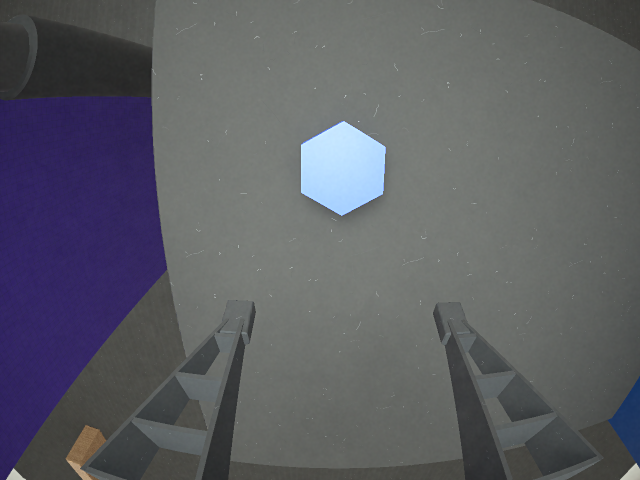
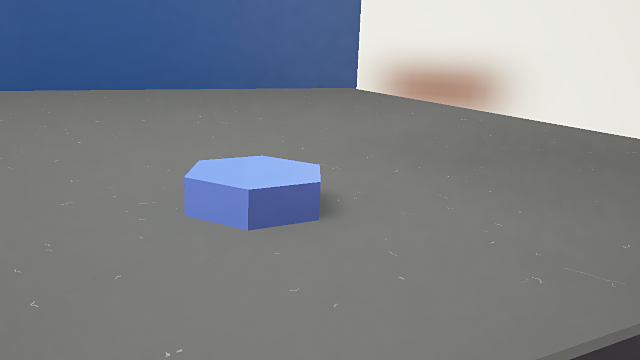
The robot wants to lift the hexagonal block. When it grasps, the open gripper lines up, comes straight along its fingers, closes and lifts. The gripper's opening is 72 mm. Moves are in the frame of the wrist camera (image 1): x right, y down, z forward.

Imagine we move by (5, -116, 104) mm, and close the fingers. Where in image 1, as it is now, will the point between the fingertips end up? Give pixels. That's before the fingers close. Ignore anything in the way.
(340, 118)

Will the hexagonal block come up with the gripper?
No

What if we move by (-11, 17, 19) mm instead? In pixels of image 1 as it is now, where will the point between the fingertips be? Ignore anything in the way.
(319, 336)

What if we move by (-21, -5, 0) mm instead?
(291, 297)
